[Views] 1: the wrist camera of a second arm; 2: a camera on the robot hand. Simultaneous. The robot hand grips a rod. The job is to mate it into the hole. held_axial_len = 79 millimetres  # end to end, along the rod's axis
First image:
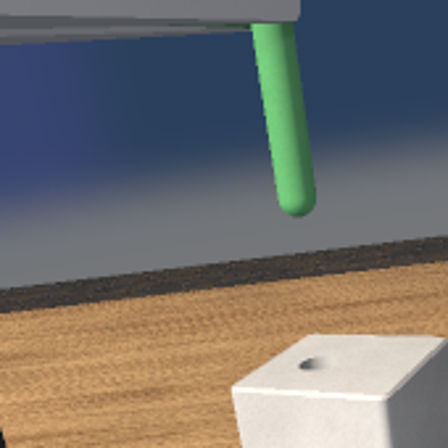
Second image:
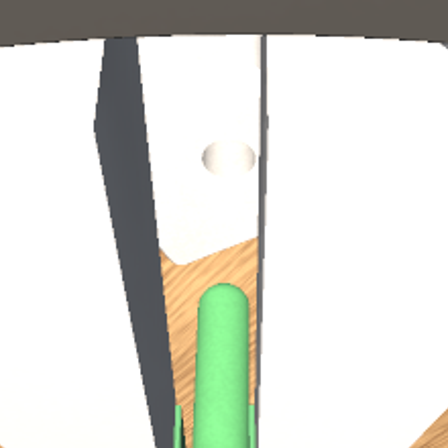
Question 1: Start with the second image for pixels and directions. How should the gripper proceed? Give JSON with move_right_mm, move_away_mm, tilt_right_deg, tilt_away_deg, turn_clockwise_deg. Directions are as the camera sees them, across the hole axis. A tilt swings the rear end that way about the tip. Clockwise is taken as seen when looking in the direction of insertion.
{"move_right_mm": 0.4, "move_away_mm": -0.5, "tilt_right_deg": 0, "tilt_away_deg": 0, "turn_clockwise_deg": 0}
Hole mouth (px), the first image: x=319, y=363
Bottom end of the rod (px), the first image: x=300, y=216
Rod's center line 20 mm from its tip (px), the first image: x=286, y=125
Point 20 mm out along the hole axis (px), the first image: x=307, y=283
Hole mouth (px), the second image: x=228, y=158
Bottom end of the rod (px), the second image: x=224, y=289
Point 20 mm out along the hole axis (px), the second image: x=227, y=227
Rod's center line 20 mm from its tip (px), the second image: x=222, y=379
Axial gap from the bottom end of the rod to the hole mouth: 36 mm
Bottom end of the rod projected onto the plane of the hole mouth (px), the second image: x=226, y=160
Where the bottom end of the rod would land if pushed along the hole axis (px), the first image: x=321, y=363
